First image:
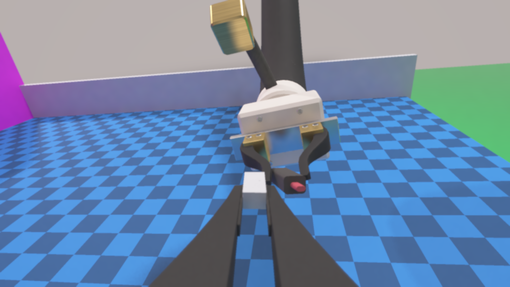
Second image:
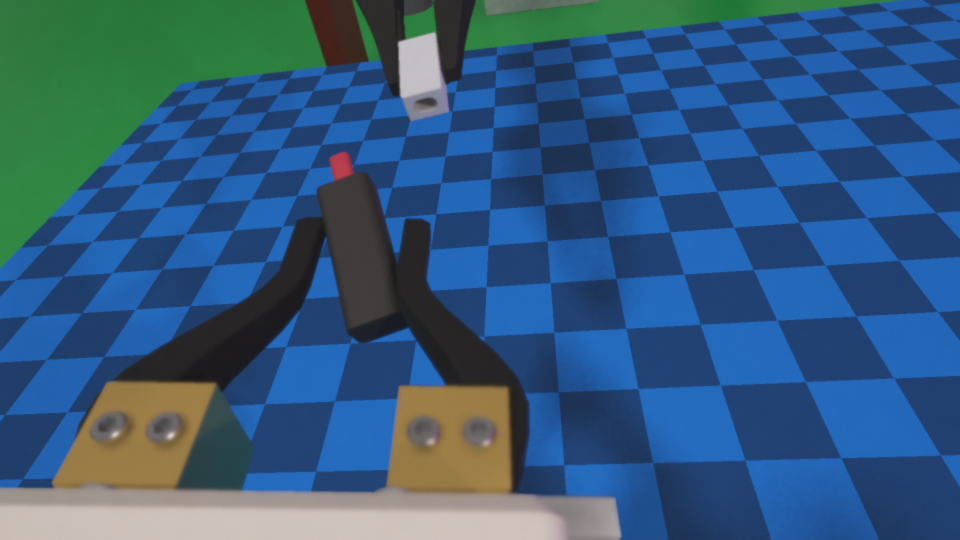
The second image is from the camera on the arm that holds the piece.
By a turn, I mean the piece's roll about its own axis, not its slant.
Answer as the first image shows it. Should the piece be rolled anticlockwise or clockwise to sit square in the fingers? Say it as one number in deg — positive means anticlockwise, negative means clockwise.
10
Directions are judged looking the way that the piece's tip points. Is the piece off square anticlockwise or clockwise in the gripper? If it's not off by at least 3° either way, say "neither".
Anticlockwise
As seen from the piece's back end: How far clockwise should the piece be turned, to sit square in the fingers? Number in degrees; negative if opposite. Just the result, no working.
10
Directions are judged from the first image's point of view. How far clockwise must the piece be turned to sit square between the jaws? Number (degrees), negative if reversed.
-10
